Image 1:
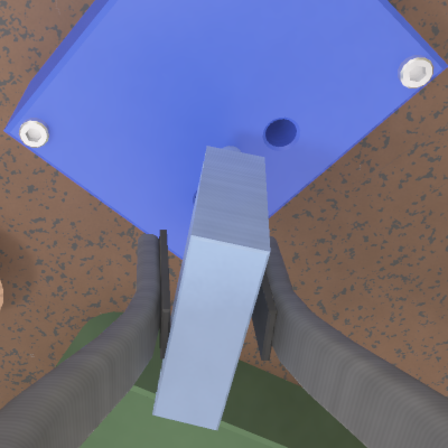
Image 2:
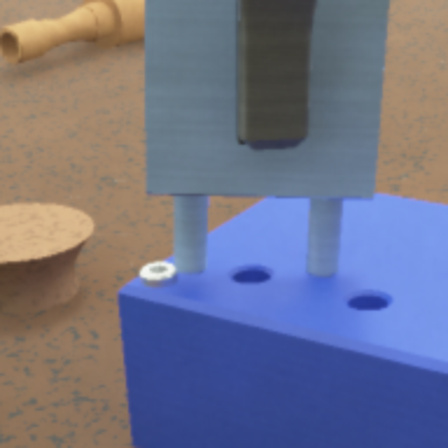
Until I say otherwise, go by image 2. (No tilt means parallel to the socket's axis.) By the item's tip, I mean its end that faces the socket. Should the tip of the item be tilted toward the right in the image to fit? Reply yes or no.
yes

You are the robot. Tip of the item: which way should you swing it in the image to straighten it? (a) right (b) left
a

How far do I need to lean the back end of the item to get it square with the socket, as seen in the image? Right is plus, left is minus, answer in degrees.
-3°

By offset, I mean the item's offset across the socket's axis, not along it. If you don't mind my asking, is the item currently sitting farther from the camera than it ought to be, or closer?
farther

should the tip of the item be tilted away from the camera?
yes

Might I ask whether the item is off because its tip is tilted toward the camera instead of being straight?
Yes

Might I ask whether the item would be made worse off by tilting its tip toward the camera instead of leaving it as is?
Yes

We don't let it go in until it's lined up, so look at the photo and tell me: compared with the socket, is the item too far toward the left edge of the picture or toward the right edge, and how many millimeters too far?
Toward the left edge, 9 mm

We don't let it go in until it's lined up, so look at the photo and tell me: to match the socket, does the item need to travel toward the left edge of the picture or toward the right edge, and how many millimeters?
Toward the right edge, 9 mm

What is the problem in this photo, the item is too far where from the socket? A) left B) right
A
